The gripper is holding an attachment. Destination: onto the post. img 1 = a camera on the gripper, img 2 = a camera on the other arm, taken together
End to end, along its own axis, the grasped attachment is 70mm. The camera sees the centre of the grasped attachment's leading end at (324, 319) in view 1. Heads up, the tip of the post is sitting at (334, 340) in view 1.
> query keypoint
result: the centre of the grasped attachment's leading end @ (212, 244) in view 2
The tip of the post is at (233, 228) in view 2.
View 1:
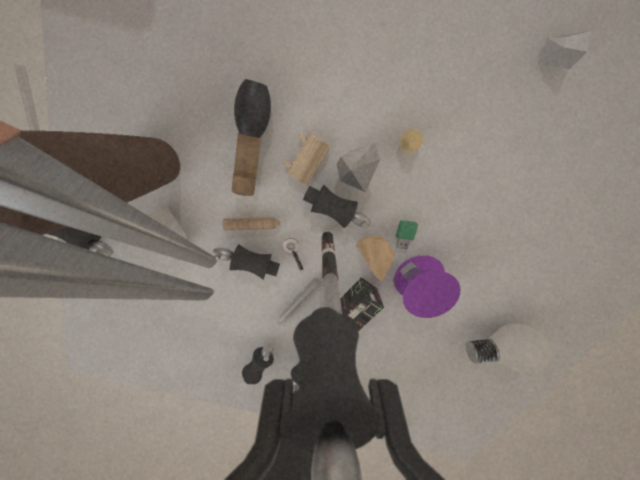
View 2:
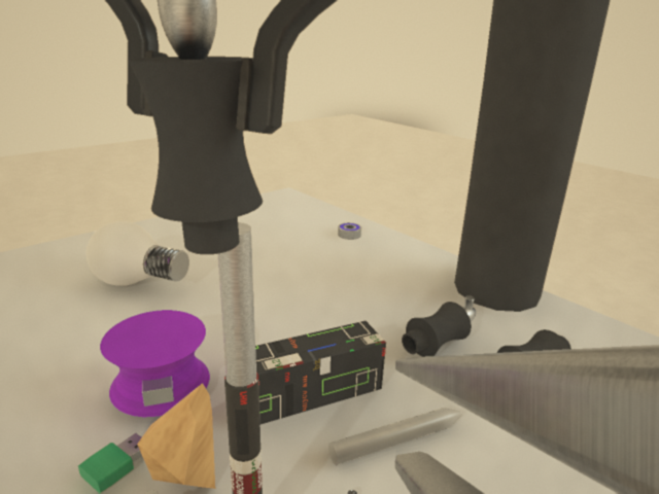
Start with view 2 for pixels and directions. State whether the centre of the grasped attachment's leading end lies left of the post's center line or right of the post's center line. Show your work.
Leading end at (212, 244), post at (233, 228)
Gap along the axis ≈ 2.0 mm
Pushed straight on, it lands at (213, 250)
Its miss has a component of 22.0 px left
Scale that way ≈ 3.48 px/mm
Offset = 22.0 / 3.48 = 6.3 mm
Final answer: left
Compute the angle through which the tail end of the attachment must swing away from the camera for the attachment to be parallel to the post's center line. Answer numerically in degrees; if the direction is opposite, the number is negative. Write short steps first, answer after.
If it were straight, the attachment would be seen about 66° from end-on
It's seen about 67° from end-on
Its tail end leans 67 - 66 = 1° farther from the camera, so its leading end points closer to the camera
Final answer: -1
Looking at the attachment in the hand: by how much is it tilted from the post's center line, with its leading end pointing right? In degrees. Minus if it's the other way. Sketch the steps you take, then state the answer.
Leading end at (212, 244)
50 mm back along its center line: (192, 49)
If it were straight, that would be at (198, 49)
The difference has a component of 6.3 px left
At about 4.39 px/mm, that's 6.3 / 4.39 = 1.4 mm
Its tail end leans asin(1.4 / 50) = 2° that way, so its leading end points right
Final answer: 2
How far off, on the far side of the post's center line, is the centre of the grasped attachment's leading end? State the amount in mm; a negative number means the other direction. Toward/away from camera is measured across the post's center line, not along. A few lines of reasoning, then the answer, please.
View 2: leading end at (212, 244), post at (233, 228)
View 1: leading end at (324, 319), post at (334, 340)
Let g be the gap along the axis, d the offset away from view 2's camera, and s the offset to the right in view 2
s ≈ -6.3 mm
In view 2 it looks -4.0 mm out along the axis: 0.93 g + 0.38 d + 0.01 s = -4.0
In view 1 it looks -4.1 mm across the axis (right is positive): 0.59 d - 0.81 s = -4.1
Solving: g = 2.1 mm, d = -15.6 mm
Final answer: -15.6
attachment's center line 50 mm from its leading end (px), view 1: (333, 435)
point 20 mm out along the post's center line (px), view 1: (337, 375)
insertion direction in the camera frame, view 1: [0.00, -0.40, 0.92]
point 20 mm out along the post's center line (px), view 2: (230, 165)
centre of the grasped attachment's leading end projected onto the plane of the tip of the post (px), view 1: (324, 316)
